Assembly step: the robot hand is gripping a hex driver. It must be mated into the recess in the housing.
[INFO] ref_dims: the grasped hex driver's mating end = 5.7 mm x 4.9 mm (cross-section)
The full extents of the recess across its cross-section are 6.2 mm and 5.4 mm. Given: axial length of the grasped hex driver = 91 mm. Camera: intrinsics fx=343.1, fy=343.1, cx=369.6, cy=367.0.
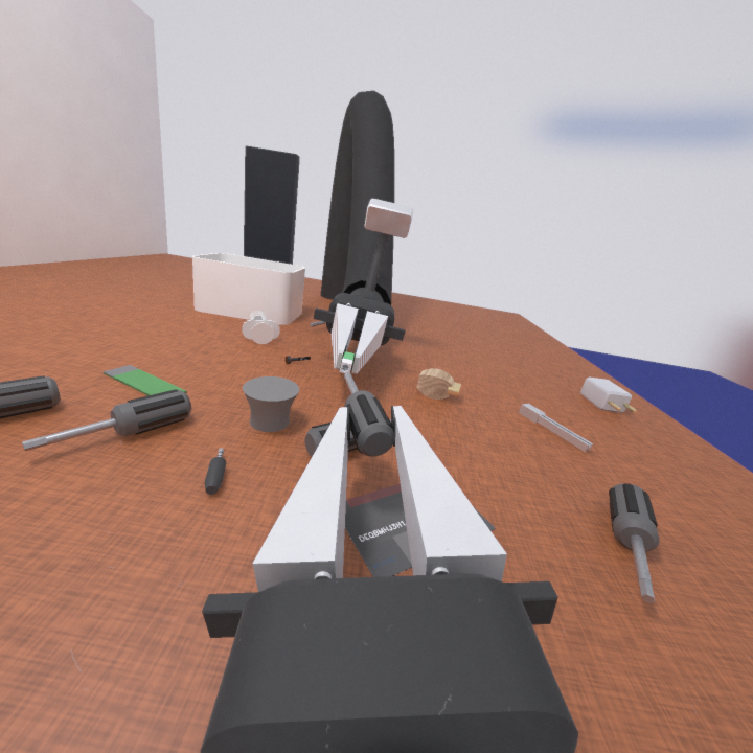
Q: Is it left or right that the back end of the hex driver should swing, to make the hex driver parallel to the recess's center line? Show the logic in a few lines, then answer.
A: Leading end at (347, 375)
50 mm back along its center line: (361, 407)
If it were straight, that would be at (338, 407)
The difference has a component of 22.4 px right
At about 1.5 px/mm, that's 22.4 / 1.5 = 14.9 mm
Its back end leans asin(14.9 / 50) = 17° that way, so its leading end points left
So: left
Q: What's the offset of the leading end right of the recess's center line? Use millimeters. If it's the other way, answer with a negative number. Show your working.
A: Leading end at (347, 375), recess at (345, 368)
Gap along the axis ≈ 7.6 mm
Pushed straight in, it lands at (348, 371)
Its miss has a component of 3.8 px right
Scale that way ≈ 1.23 px/mm
Offset = 3.8 / 1.23 = 3.1 mm
So: 3.1
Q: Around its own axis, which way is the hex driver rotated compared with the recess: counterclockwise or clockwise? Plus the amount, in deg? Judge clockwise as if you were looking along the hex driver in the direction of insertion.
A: Can't tell exactly from this view: probably between 2 deg clockwise and 37 deg counterclockwise. A closer look or another angle would help.
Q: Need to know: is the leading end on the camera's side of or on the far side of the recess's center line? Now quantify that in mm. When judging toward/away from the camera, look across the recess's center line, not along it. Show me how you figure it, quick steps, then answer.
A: Leading end at (347, 375), recess at (345, 368)
Gap along the axis ≈ 7.6 mm
Pushed straight in, it lands at (348, 371)
Its miss has a component of 2.4 px away from the camera
Scale that way ≈ 1.11 px/mm
Offset = 2.4 / 1.11 = 2.2 mm
So: 2.2 mm to the far side
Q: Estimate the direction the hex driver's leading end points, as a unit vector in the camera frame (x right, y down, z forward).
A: [-0.25, -0.40, 0.88]
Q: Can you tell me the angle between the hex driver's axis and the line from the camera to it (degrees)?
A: 28
